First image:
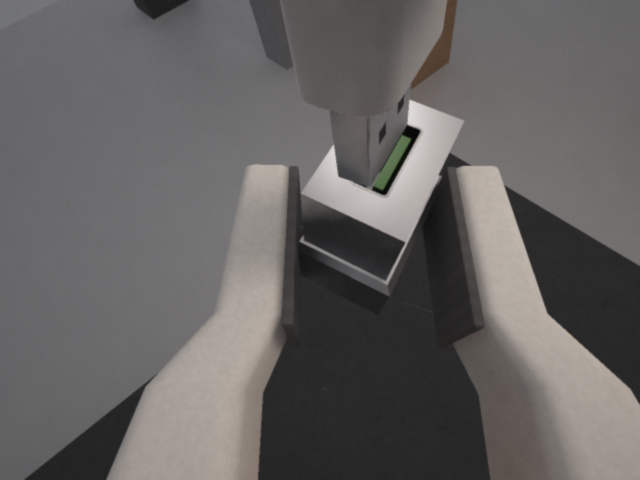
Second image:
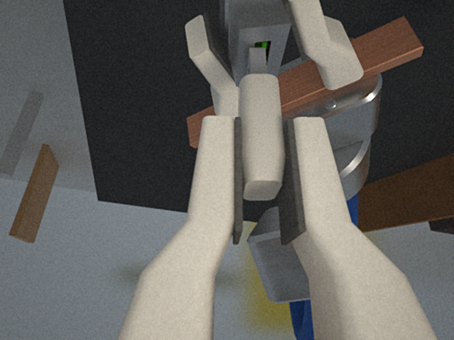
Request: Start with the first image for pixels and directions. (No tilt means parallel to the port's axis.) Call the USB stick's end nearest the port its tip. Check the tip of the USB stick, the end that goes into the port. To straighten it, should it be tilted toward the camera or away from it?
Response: Away from it

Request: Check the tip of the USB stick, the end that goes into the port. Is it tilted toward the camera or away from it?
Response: Toward the camera

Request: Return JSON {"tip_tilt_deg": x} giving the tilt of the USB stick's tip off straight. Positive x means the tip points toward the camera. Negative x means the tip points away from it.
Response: {"tip_tilt_deg": 3}

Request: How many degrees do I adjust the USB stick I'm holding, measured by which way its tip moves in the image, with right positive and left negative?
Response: -10°

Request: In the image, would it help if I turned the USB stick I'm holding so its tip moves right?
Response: No

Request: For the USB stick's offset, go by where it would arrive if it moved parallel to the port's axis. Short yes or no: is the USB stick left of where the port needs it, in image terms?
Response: Yes
